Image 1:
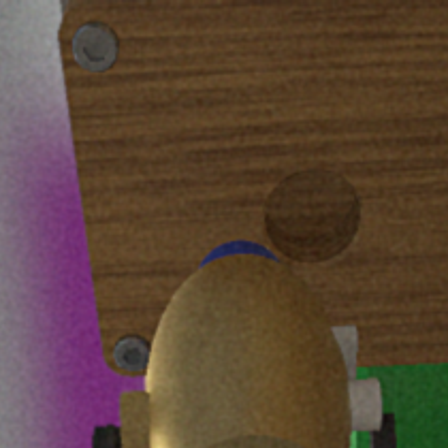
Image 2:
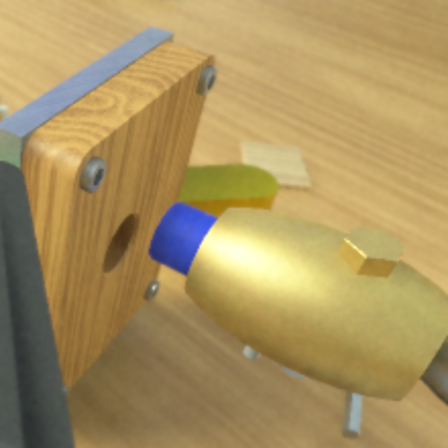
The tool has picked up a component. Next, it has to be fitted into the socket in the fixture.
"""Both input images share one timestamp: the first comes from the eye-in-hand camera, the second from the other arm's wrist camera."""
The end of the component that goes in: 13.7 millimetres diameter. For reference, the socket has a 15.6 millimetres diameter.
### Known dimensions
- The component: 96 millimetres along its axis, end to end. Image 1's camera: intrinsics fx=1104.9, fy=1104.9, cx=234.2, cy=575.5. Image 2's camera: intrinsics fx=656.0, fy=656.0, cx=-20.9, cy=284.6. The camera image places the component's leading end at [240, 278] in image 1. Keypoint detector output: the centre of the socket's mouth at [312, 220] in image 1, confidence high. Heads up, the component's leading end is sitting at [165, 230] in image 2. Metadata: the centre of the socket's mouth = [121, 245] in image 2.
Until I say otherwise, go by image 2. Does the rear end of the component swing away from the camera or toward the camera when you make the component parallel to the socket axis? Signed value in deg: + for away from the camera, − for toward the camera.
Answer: +1
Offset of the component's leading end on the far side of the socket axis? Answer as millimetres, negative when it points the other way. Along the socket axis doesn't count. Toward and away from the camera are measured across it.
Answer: -10.7
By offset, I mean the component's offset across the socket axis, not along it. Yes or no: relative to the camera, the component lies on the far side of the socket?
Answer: No
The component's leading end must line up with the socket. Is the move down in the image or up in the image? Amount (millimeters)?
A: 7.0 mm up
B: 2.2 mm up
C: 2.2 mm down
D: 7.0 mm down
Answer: D
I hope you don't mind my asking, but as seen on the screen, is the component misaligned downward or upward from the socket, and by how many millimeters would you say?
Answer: Upward, 7.0 mm
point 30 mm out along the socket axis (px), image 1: [327, 313]
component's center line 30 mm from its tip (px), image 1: [247, 389]
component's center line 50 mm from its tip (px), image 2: [410, 346]
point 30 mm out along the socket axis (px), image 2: [241, 299]
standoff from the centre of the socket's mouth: 10.8 mm
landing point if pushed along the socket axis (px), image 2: [121, 211]
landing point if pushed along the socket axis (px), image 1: [238, 246]
